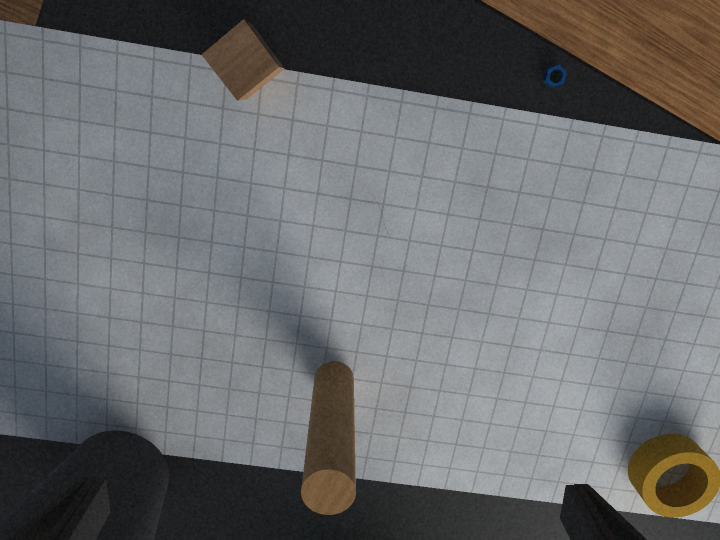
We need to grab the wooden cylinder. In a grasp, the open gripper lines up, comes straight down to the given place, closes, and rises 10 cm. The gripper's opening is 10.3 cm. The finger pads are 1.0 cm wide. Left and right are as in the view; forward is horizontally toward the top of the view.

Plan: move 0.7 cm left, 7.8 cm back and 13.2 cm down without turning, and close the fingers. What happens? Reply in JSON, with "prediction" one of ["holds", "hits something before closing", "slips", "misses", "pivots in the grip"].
{"prediction": "holds"}

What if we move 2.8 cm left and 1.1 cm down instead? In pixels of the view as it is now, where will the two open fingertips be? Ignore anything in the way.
[8, 465] and [432, 471]

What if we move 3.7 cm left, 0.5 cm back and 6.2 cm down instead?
[72, 379] and [383, 385]
